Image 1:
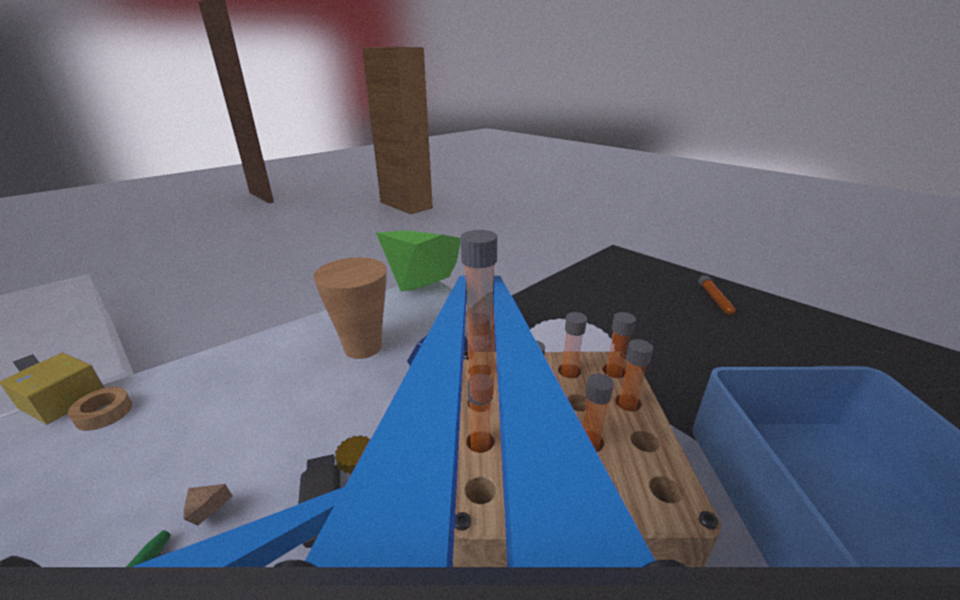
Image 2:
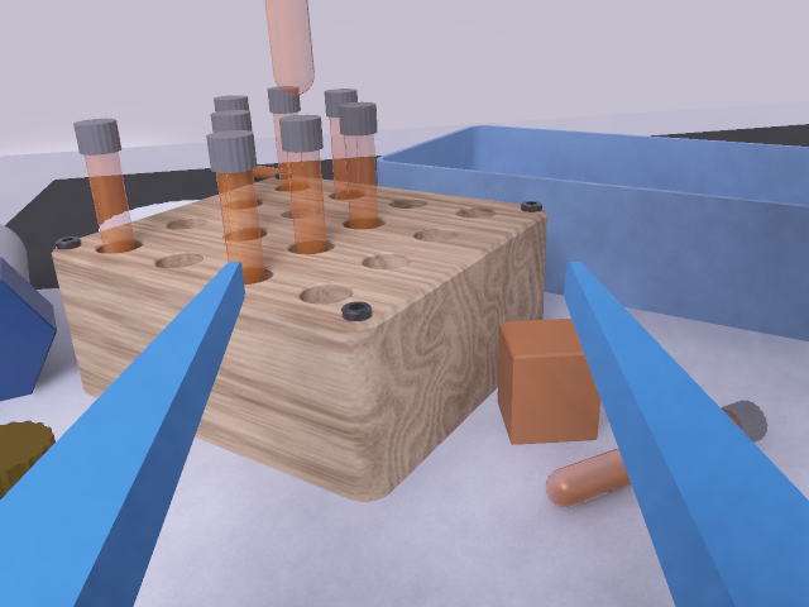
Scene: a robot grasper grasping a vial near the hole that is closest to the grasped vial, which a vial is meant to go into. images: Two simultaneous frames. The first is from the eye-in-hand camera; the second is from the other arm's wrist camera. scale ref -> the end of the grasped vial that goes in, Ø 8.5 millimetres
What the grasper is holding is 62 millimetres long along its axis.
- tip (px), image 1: (482, 399)
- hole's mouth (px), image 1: (480, 489)
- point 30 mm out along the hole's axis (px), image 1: (480, 436)
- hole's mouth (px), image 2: (326, 292)
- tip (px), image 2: (296, 94)
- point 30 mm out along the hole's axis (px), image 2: (315, 163)
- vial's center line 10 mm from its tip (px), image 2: (290, 44)
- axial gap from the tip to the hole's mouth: 44.0 mm
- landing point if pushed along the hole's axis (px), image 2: (313, 288)
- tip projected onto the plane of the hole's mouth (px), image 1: (482, 480)

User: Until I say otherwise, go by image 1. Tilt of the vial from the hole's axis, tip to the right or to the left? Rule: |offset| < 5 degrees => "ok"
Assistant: ok

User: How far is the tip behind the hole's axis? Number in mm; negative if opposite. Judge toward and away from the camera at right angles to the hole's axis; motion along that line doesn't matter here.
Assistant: +4.2

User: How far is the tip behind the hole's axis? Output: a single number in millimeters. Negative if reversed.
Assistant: +4.2

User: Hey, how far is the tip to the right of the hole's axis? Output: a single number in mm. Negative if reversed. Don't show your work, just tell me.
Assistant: +0.5

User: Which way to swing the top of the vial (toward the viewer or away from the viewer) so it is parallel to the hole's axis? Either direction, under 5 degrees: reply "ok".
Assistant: ok

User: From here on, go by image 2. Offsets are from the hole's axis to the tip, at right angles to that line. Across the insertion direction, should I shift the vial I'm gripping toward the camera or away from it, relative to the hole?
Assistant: I should shift it toward the camera.

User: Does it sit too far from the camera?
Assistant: Yes.

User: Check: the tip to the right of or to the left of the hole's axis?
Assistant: left

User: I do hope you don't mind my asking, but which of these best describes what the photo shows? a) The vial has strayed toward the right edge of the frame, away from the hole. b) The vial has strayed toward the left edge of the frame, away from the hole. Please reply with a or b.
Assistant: b
